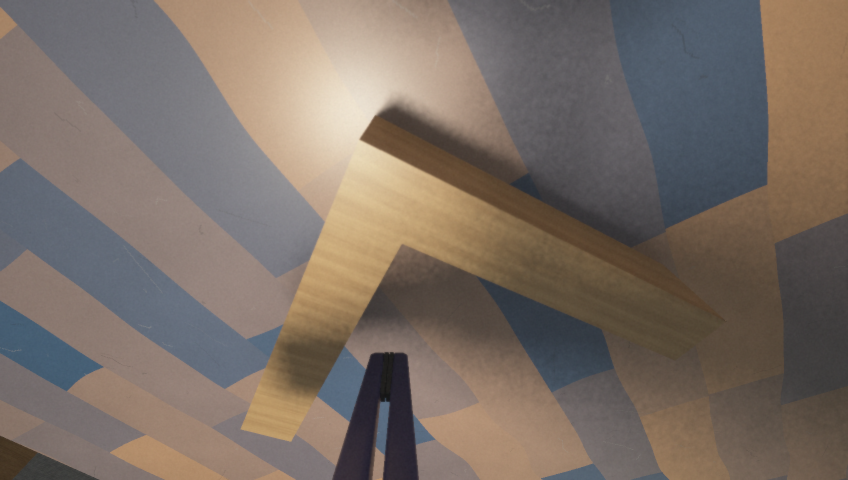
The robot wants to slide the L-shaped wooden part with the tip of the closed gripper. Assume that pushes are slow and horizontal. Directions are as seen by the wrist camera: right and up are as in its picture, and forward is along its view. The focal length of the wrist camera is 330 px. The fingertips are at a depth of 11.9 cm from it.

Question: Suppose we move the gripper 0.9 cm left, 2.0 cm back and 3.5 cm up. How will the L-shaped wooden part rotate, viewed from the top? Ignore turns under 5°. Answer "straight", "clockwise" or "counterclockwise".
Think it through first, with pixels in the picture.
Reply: The push goes from (389, 356) to (351, 264).
In the picture, it goes mostly up.
The center of mass is at (426, 282). Projected to the push's height, it's at (426, 298).
The push's line passes left of the center of mass.
Pushing up, left of the center of mass, turns it clockwise.
Answer: clockwise

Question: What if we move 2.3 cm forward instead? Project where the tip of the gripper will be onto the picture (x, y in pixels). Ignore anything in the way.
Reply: (394, 337)

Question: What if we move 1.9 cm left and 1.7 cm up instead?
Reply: (337, 308)

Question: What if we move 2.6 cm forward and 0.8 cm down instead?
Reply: (395, 352)

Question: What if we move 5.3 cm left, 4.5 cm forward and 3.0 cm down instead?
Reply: (291, 384)

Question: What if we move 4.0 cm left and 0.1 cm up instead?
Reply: (279, 353)

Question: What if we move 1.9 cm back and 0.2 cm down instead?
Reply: (382, 386)
